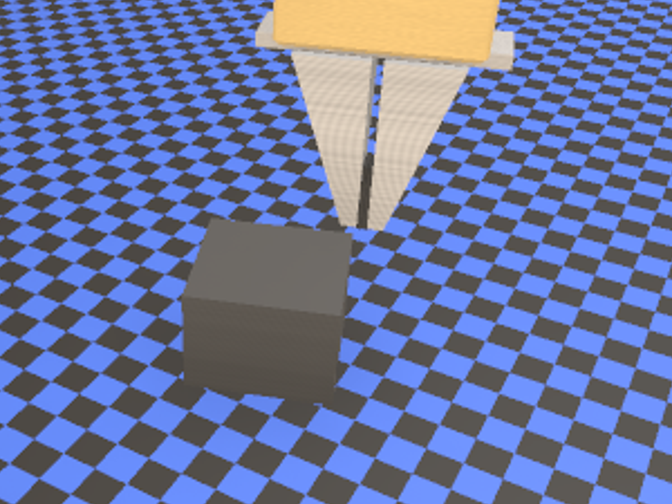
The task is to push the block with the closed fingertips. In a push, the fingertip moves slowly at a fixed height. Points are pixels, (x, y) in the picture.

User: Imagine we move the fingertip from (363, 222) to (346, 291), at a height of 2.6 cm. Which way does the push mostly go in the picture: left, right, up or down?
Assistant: down

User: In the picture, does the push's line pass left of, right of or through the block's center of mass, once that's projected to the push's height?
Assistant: Right of it

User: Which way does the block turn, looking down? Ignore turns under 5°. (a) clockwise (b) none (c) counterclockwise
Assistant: a
